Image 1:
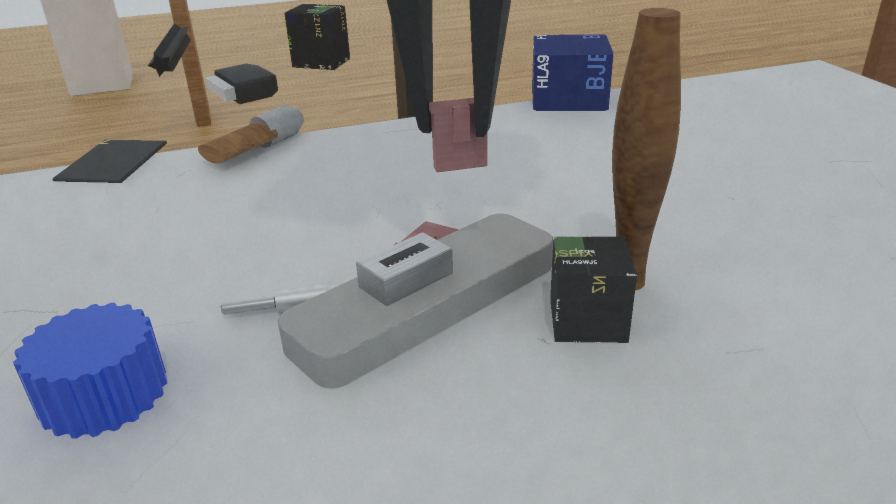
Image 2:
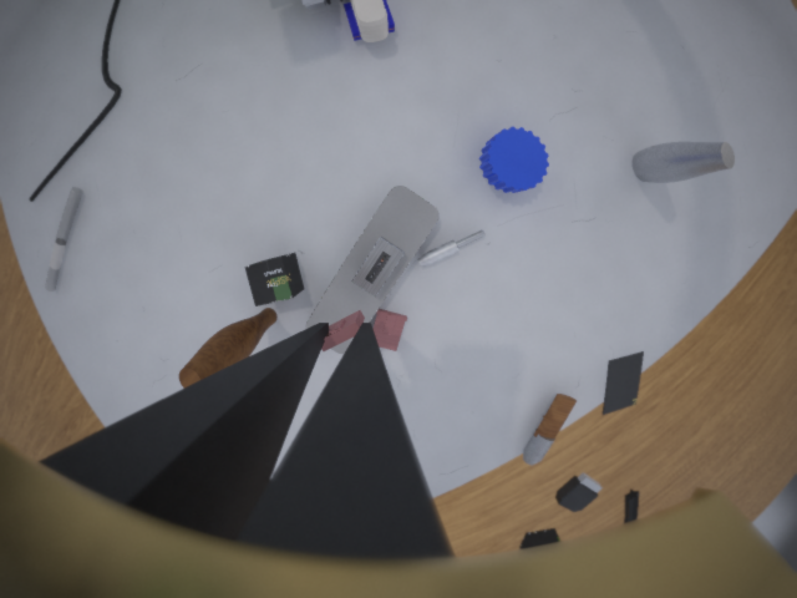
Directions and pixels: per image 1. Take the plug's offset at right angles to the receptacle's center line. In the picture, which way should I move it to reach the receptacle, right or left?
left

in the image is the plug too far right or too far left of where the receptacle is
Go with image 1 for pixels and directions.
too far right

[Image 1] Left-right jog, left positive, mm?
19.5 mm

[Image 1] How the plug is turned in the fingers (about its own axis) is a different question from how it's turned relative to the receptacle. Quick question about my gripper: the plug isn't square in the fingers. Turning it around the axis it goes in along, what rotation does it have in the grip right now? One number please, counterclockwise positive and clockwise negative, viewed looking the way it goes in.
28°

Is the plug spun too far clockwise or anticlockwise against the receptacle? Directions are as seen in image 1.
clockwise

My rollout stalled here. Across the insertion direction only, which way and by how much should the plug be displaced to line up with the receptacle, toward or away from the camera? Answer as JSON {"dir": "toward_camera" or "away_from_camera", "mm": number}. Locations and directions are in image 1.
{"dir": "toward_camera", "mm": 17.2}
